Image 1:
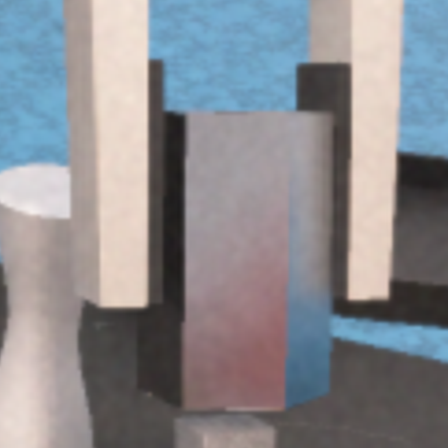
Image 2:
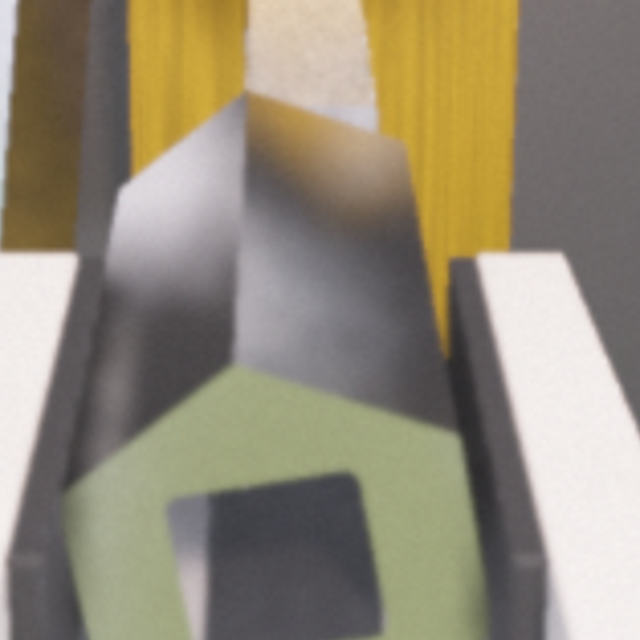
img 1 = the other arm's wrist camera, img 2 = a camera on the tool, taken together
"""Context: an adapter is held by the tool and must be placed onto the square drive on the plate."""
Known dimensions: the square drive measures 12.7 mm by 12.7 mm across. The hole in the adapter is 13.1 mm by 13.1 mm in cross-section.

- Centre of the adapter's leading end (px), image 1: (232, 393)
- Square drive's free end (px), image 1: (225, 424)
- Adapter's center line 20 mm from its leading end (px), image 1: (235, 269)
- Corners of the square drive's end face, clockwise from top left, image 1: (174, 417), (249, 413), (278, 430), (200, 435)
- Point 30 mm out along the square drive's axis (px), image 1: (229, 233)
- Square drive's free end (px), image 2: (310, 167)
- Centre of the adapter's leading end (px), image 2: (277, 239)
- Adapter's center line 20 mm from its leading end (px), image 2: (277, 358)
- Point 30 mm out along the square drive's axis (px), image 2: (317, 340)
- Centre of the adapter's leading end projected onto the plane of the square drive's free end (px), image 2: (277, 220)
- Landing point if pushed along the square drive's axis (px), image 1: (232, 415)
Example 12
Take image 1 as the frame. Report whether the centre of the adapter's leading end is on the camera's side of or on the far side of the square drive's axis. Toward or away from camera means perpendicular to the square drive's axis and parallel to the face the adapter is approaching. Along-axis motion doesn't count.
Far side
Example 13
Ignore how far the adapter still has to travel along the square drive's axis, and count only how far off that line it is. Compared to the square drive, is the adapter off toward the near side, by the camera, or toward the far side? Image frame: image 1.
Toward the far side, 6.3 mm.
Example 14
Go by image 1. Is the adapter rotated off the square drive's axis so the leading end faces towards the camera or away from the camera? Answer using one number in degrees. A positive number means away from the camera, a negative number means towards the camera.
0.0
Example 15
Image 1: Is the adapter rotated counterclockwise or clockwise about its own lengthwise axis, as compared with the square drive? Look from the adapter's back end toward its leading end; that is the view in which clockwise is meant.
Counterclockwise
